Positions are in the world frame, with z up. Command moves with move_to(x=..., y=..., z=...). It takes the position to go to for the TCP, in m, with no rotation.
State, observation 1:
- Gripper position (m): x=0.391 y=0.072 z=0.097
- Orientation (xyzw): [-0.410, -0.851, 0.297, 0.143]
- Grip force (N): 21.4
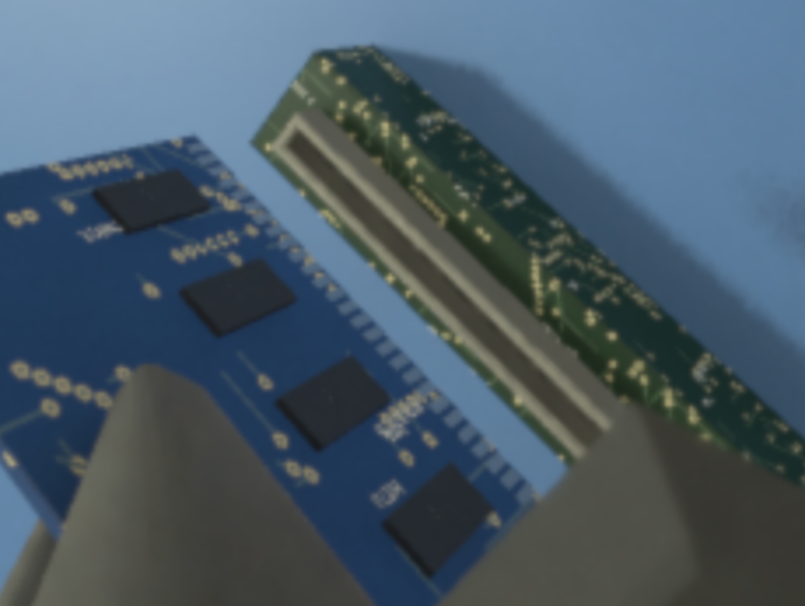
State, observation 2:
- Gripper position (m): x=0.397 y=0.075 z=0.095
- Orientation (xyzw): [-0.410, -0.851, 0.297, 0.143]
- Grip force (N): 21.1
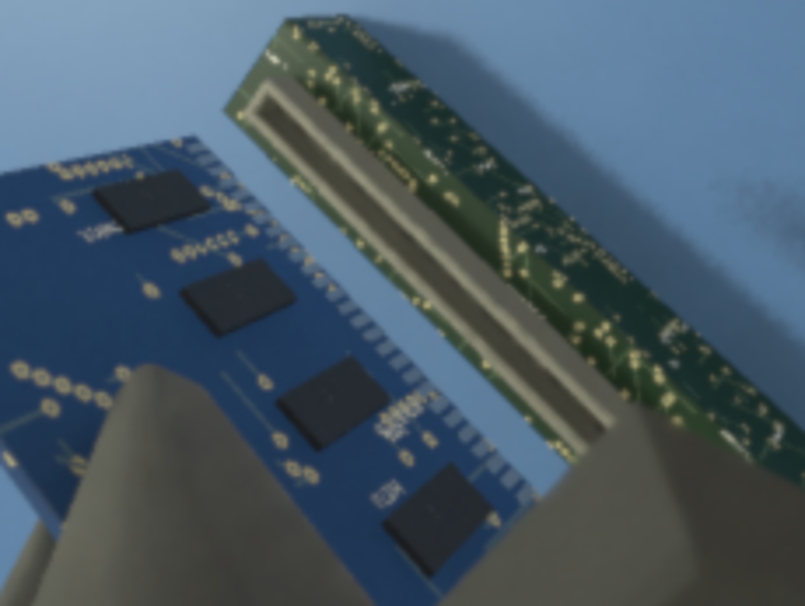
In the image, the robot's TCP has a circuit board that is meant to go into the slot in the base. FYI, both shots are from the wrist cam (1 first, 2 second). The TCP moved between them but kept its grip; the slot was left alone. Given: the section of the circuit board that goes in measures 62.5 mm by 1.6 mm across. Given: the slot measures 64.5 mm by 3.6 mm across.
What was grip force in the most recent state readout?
21.1 N
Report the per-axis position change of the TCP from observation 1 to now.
x=0.006 y=0.003 z=-0.002
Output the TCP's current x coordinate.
0.397
